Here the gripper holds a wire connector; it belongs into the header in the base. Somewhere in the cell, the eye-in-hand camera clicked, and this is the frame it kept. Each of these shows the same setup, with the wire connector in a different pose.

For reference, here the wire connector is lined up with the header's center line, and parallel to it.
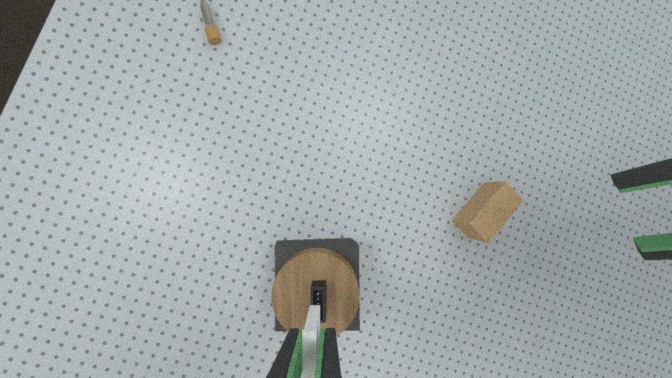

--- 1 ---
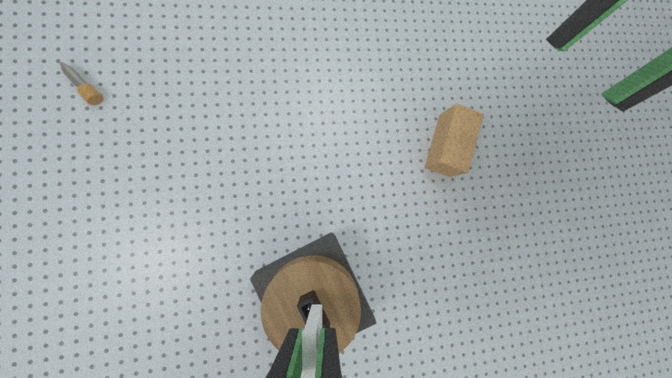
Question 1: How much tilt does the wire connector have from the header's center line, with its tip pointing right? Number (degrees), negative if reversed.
2
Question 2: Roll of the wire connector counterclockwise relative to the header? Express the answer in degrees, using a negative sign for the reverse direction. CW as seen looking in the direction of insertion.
-25
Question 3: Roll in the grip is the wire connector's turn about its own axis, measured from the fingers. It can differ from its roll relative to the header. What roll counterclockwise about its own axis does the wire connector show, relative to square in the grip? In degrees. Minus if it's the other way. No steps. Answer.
0
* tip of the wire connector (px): [317, 321]
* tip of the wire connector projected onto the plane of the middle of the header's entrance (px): [317, 320]

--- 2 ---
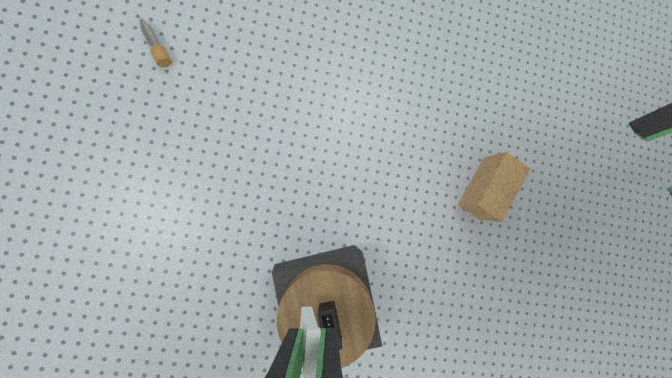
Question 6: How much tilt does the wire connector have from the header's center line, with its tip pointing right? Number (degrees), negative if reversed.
-12
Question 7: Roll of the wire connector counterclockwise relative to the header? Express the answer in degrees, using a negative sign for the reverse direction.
-16
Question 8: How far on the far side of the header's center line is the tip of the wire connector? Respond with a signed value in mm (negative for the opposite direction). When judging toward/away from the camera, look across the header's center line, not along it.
-4
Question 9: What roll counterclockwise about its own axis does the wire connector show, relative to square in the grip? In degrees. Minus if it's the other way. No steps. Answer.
-5
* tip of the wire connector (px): [305, 324]
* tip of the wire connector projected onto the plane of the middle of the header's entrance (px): [306, 321]

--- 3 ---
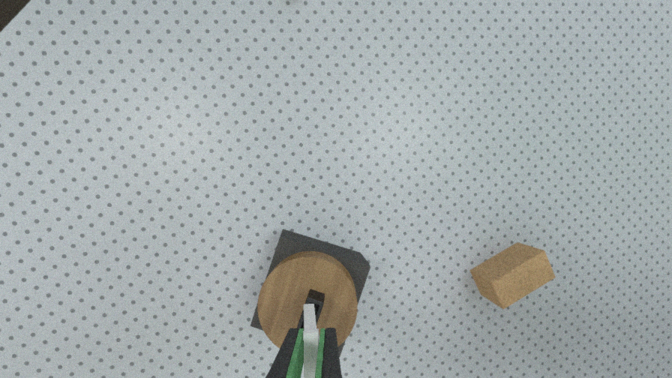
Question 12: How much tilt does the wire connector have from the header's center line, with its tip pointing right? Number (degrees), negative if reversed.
-8
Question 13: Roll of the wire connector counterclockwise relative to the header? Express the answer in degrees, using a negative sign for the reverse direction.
19
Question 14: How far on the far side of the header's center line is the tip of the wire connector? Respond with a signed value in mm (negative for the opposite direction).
0
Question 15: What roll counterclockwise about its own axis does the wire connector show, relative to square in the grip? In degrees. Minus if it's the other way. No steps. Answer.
0
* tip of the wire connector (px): [308, 320]
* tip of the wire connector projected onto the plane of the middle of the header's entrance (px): [309, 319]

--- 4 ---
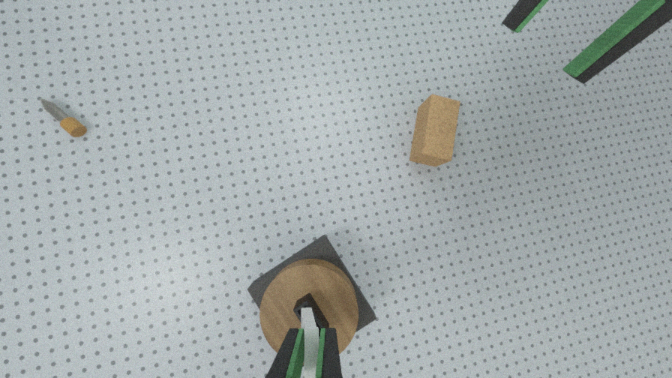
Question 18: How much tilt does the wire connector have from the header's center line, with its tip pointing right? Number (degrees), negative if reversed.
-10
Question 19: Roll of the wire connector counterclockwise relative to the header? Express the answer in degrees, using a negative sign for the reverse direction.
-32
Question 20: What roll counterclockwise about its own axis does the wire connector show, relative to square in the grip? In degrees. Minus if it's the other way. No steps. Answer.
0
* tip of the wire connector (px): [306, 325]
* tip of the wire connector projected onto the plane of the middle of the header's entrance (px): [307, 322]

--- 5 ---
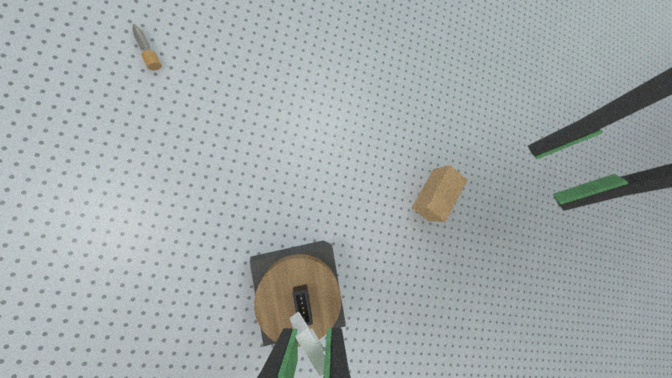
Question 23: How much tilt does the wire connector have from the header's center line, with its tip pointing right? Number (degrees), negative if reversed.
-9
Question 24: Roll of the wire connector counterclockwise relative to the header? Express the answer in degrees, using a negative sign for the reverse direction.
22
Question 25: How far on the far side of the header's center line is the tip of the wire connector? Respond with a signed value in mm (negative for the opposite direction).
0
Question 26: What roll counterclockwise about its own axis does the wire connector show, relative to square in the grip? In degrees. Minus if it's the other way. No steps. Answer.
33
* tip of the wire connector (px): [303, 329]
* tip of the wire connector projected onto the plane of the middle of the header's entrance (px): [302, 309]

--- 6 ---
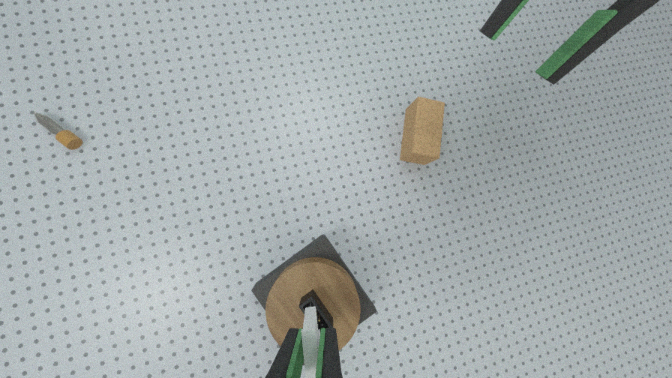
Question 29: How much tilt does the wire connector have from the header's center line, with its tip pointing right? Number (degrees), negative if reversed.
-2
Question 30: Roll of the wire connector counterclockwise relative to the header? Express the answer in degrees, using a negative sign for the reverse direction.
-29
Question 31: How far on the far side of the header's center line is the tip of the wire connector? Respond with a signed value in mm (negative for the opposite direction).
-1
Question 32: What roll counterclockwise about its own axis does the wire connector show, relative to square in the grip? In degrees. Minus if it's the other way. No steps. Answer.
6
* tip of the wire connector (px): [312, 324]
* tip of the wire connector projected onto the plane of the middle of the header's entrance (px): [313, 316]

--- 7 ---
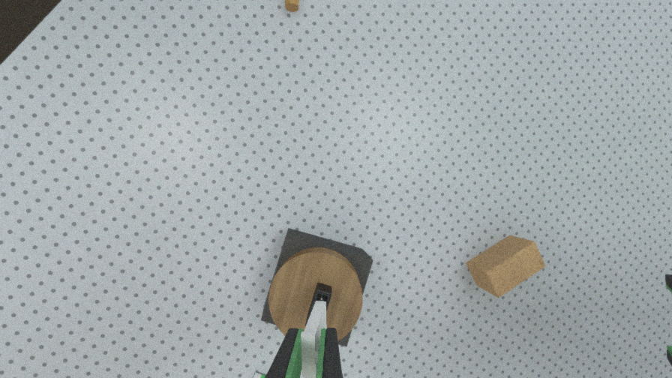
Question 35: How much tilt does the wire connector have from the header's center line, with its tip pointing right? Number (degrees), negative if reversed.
7
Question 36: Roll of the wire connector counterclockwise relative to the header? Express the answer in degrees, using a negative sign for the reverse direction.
18
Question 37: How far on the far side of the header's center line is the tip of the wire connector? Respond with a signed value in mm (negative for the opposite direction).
-1
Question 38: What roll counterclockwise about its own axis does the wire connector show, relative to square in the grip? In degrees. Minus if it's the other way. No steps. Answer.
0
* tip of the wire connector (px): [321, 317]
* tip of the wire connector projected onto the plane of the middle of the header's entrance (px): [322, 308]
